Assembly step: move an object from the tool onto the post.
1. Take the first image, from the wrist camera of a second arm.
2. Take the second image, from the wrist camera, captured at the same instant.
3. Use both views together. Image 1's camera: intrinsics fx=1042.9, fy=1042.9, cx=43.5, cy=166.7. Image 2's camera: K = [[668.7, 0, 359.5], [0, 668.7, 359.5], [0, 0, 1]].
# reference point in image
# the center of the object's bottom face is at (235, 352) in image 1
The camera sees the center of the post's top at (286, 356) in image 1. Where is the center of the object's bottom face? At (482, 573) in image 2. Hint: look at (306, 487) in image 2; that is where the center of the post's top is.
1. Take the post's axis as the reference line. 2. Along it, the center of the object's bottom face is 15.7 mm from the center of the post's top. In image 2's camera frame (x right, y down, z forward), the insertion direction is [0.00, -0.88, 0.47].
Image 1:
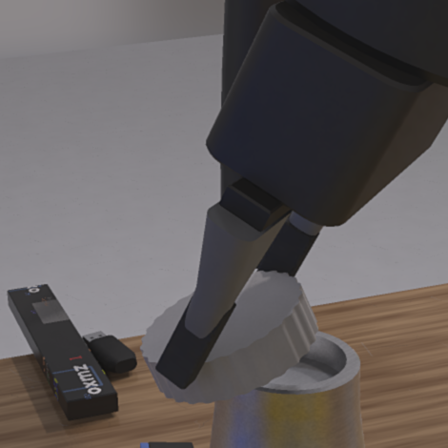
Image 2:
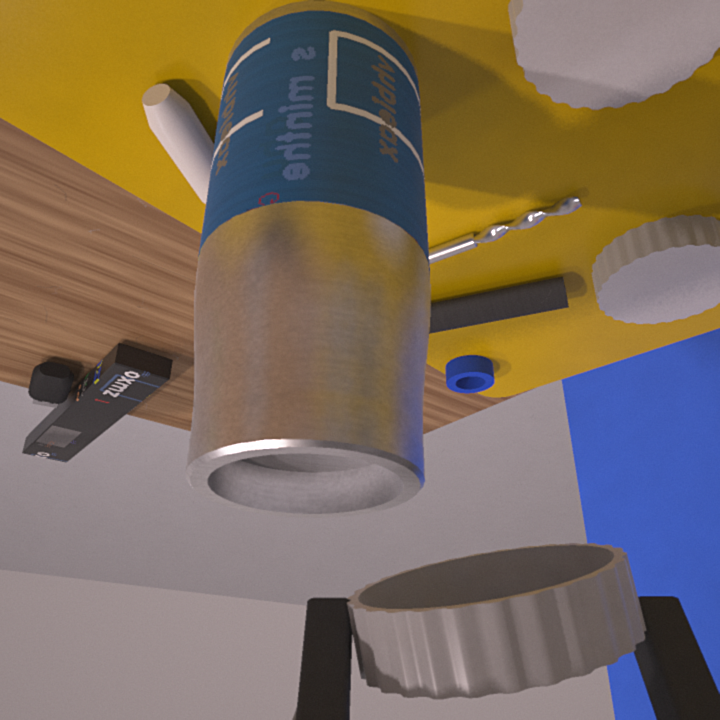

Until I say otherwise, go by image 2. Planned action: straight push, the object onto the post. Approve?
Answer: Not yet. Swing the object's rear end 10° left and 19° towards the camera, pivoting on its leading end. Shift the object 32 mm left and 2 mm towards the camera. Then push it straight on.
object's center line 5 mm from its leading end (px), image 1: (229, 337)
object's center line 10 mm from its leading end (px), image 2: (494, 630)
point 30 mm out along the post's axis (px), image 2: (299, 658)
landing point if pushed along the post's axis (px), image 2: (475, 488)
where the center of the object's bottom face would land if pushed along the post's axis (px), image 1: (236, 400)
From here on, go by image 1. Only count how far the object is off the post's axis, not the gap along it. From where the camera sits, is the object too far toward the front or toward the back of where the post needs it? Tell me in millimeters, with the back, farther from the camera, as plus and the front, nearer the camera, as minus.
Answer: -29 mm
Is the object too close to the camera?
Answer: Yes.
